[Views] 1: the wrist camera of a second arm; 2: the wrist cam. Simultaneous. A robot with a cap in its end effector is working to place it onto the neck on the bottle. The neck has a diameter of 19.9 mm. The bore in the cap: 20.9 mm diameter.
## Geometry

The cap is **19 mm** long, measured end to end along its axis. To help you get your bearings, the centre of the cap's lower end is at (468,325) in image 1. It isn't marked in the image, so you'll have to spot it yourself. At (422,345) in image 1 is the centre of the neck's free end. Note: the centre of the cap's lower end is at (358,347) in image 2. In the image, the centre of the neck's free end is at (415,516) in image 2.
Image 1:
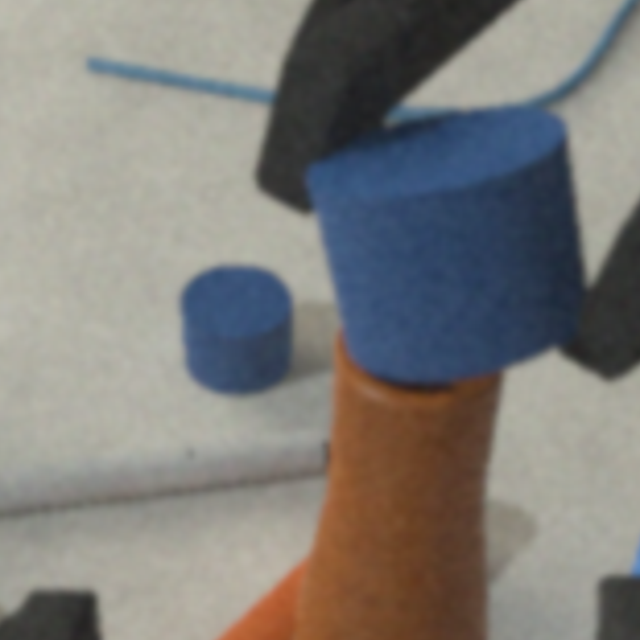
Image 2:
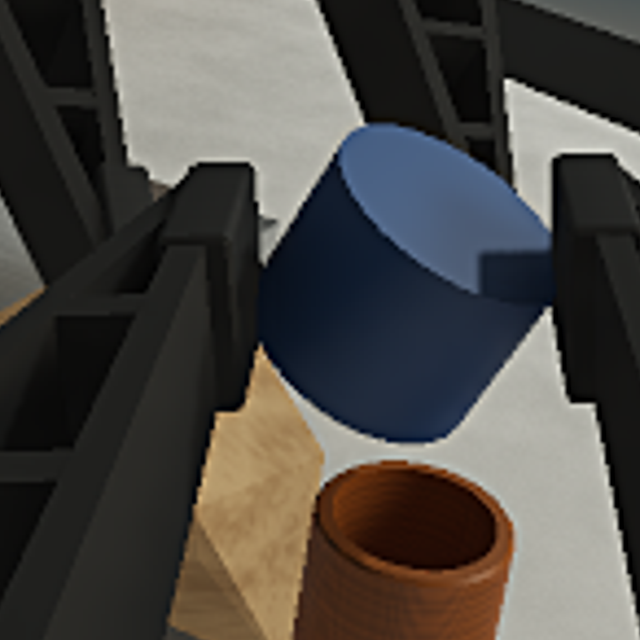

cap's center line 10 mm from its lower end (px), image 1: (451,234)
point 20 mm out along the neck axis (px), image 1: (437,203)
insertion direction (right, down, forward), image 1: [-0.05, 0.68, 0.73]
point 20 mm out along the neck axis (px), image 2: (450,329)
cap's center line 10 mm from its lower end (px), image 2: (408,275)
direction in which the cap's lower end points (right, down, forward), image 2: [-0.51, 0.79, 0.35]
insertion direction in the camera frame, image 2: [-0.17, 0.96, 0.22]
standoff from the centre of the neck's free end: 12.8 mm
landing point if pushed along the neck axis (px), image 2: (339,459)
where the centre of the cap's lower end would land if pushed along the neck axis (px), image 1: (455,412)
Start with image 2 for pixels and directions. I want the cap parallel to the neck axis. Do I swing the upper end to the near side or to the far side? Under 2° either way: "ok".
far side
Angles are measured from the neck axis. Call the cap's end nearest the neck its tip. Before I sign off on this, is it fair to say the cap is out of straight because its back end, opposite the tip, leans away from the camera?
No
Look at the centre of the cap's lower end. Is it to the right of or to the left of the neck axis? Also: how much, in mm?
8.5 mm left
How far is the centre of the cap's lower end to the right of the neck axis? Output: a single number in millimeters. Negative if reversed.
-8.5
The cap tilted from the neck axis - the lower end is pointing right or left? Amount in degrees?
22° left
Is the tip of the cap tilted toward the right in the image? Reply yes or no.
no
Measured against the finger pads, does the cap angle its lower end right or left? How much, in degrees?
32° left
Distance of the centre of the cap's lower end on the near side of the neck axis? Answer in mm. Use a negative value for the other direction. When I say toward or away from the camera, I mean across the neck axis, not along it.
-7.4
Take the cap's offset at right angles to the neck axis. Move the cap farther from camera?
No
